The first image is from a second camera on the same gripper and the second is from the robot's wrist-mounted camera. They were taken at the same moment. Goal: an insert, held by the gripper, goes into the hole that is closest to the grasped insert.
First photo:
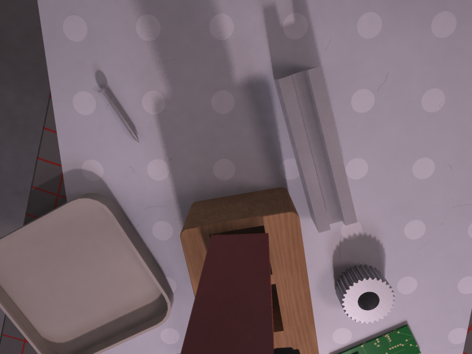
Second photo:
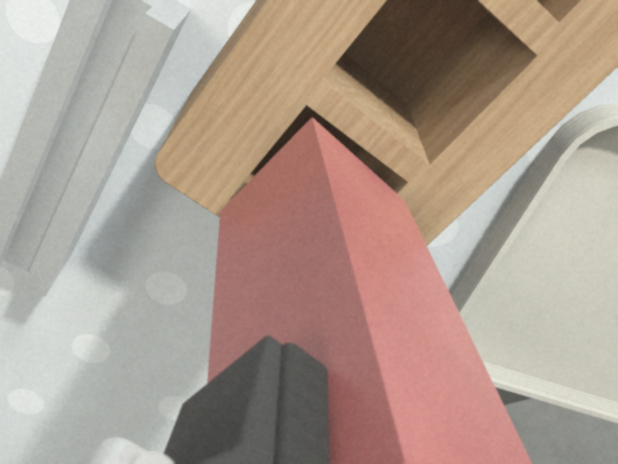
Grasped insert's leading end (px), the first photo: [241, 258]
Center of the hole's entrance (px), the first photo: [241, 254]
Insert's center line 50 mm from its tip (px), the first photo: [236, 318]
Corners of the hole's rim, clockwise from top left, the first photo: [208, 234], [264, 225], [272, 274], [219, 282]
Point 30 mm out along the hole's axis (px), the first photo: [241, 281]
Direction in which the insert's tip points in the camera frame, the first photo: [0.06, -0.35, 0.94]
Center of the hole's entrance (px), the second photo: [317, 191]
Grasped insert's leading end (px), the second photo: [313, 205]
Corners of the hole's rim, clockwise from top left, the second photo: [306, 104], [408, 182], [326, 265], [228, 200]
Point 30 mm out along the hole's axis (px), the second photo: [317, 253]
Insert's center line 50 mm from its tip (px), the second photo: [338, 331]
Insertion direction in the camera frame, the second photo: [0.01, -0.52, 0.86]
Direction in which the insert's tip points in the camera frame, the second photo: [-0.09, -0.50, 0.86]
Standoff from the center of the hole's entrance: 7.1 mm
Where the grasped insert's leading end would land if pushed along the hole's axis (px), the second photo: [313, 193]
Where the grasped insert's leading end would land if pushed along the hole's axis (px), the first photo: [241, 253]
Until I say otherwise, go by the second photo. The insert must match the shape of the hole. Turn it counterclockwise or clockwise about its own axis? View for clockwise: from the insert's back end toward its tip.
Counterclockwise
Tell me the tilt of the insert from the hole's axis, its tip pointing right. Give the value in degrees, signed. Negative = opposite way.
-6
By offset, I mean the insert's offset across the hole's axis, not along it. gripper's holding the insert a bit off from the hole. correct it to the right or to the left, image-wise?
to the right
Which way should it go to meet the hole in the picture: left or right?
Right
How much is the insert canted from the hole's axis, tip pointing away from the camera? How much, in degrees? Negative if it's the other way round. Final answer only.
1
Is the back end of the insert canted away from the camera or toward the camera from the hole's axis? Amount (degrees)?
Toward, 1°
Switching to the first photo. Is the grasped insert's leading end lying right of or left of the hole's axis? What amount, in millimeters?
Right, 0.3 mm
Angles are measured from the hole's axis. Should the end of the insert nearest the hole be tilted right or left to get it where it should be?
left
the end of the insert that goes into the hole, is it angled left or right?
right
